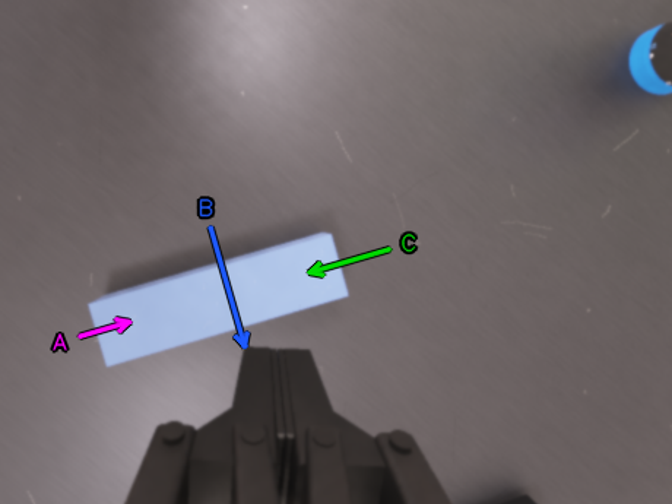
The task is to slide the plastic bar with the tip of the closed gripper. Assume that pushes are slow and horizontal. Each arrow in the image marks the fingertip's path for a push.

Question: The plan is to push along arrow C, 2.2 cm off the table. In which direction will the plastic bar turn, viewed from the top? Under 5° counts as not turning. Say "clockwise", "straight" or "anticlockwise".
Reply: straight
